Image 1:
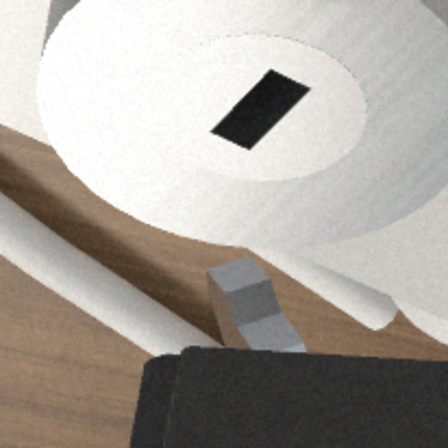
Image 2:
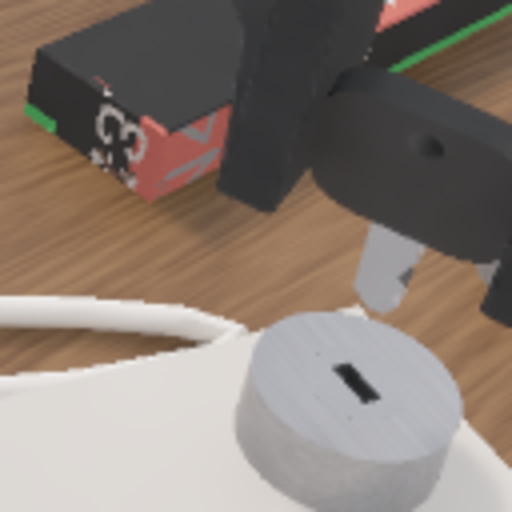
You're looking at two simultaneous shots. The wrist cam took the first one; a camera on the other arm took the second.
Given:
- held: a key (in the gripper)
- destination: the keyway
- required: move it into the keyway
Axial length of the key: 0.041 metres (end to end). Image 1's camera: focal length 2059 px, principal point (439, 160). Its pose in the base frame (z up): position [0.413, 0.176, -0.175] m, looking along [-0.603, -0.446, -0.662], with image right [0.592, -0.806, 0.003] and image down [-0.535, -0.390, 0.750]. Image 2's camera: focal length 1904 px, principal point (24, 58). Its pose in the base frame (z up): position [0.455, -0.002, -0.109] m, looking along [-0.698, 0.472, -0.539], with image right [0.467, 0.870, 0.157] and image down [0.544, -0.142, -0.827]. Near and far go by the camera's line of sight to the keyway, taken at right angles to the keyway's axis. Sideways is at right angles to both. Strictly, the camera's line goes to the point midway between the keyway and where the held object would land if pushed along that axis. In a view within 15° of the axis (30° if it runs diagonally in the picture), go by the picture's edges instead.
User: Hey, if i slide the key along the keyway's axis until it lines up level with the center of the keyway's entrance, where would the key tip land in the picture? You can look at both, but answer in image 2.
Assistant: (354, 376)

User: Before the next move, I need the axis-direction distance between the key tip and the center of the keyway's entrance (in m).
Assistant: 0.011 m

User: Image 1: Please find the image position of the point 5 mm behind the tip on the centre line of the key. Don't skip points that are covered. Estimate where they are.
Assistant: (262, 341)

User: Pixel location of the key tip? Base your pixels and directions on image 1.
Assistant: (229, 274)

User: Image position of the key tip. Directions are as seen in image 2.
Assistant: (379, 302)

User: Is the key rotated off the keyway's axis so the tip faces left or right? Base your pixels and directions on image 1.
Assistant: left

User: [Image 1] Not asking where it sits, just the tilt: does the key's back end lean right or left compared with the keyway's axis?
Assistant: right

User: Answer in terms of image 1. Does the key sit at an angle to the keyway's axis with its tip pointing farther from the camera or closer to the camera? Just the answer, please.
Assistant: farther

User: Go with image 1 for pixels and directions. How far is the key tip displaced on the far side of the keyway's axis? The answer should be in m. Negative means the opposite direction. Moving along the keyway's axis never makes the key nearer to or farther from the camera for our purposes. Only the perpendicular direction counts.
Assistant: 0.001

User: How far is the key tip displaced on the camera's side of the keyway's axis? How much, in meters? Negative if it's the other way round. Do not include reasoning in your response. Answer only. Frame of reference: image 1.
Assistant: -0.001

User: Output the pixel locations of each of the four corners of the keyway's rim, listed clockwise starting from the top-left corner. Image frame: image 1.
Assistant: (270, 67), (312, 88), (249, 150), (209, 131)

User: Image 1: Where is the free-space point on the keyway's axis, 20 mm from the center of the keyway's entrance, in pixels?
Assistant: (238, 398)

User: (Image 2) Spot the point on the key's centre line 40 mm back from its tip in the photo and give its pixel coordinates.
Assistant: (438, 112)

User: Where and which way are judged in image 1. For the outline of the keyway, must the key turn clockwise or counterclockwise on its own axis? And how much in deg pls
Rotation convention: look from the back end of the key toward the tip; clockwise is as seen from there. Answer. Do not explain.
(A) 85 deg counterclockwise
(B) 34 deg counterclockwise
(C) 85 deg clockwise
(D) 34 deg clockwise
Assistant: D

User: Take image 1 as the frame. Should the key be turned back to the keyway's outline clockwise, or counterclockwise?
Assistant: clockwise

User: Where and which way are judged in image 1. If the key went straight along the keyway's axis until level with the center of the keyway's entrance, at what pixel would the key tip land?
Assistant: (242, 116)

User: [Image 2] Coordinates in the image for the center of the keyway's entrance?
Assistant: (356, 383)

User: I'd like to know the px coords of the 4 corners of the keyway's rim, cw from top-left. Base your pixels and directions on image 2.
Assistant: (330, 367), (349, 362), (382, 399), (363, 404)

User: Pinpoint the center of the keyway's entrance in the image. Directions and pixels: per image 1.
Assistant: (260, 110)

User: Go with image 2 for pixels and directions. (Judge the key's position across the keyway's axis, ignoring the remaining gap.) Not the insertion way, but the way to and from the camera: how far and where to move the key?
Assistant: 1 mm closer to the camera

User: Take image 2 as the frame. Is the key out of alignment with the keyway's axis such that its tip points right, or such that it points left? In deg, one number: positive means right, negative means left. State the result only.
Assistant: 1
